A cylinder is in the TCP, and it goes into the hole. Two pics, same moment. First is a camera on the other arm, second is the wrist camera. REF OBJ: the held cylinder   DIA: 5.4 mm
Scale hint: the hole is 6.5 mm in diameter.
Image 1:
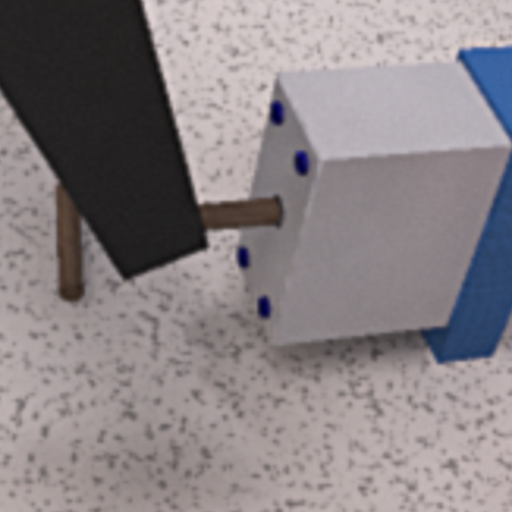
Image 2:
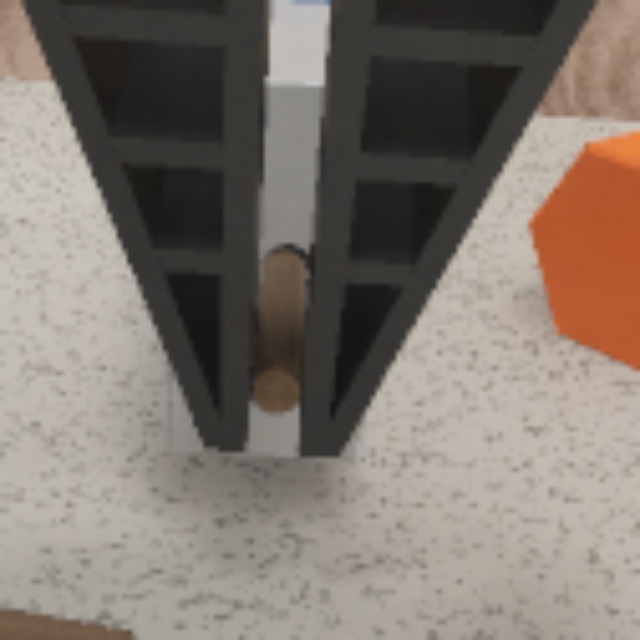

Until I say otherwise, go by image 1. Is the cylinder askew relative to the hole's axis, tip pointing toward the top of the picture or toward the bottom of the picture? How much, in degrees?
0°
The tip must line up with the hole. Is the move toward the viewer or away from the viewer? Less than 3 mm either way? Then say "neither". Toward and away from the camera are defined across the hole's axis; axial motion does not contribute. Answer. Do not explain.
neither
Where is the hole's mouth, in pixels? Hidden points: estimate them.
[277, 211]
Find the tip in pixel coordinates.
[275, 211]
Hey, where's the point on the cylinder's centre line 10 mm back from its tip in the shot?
[227, 215]
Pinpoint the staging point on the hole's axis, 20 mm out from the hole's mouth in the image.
[178, 220]
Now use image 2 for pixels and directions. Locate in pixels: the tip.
[283, 271]
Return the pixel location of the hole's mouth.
[287, 269]
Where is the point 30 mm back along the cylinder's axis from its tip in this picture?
[276, 380]
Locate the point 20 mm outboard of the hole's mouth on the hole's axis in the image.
[283, 338]
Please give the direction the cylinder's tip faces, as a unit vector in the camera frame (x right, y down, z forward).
[0.01, -0.48, 0.88]
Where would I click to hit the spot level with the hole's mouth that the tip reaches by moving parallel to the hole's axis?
[283, 271]
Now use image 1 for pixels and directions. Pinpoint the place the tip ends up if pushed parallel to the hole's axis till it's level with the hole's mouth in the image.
[276, 211]
